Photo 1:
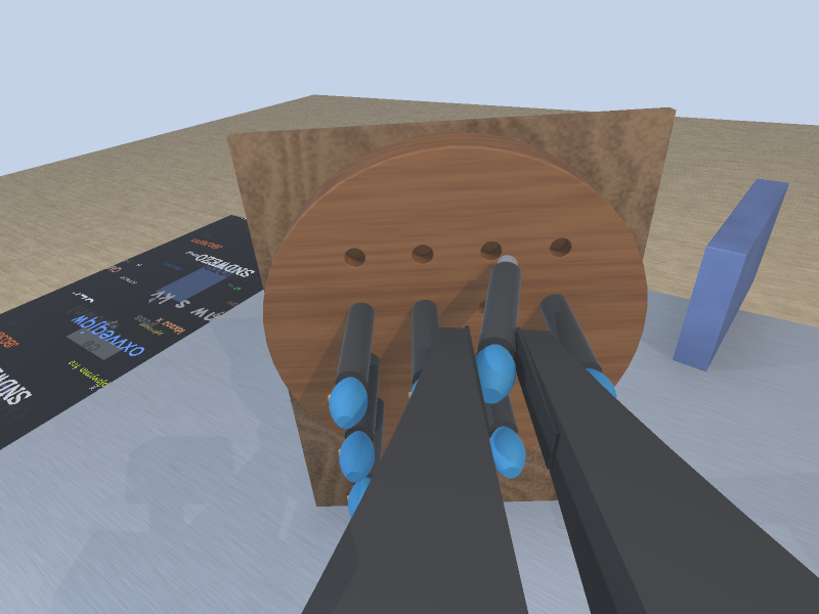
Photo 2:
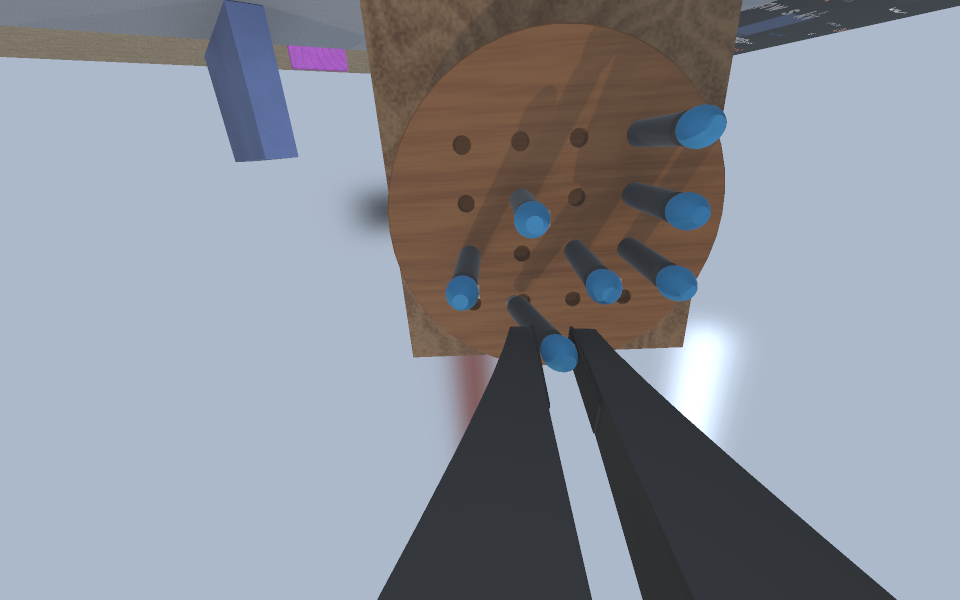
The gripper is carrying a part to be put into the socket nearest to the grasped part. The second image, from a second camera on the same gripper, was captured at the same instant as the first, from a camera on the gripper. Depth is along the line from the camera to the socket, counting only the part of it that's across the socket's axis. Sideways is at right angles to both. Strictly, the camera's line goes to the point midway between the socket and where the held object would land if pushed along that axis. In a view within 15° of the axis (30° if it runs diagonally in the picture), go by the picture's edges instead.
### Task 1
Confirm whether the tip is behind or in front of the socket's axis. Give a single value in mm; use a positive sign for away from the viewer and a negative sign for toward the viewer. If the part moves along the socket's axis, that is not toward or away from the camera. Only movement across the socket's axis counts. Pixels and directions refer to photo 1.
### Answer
3
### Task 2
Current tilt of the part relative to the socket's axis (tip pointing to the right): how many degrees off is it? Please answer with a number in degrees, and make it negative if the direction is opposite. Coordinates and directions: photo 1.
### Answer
13
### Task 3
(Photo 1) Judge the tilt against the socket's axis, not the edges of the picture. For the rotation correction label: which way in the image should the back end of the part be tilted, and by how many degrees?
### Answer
Right, 13°
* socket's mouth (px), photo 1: (491, 251)
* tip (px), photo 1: (507, 263)
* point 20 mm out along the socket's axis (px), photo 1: (501, 284)
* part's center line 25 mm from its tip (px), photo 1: (501, 312)
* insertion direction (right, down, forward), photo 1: [0.01, -0.53, 0.85]
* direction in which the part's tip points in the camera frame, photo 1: [0.24, -0.57, 0.79]
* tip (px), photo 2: (513, 301)
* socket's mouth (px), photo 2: (522, 301)
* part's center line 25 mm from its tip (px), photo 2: (532, 323)
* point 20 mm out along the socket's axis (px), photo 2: (527, 321)
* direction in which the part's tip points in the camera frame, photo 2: [-0.20, -0.32, 0.93]
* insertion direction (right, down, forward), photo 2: [0.02, -0.39, 0.92]
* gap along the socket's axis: 5 mm
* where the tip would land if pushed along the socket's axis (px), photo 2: (512, 297)
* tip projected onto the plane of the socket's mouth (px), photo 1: (504, 256)
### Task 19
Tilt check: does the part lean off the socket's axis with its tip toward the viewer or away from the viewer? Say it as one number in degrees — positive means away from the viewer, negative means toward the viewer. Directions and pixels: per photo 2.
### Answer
1
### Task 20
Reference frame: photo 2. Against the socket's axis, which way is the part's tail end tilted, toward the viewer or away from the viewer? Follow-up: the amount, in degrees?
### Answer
1° toward
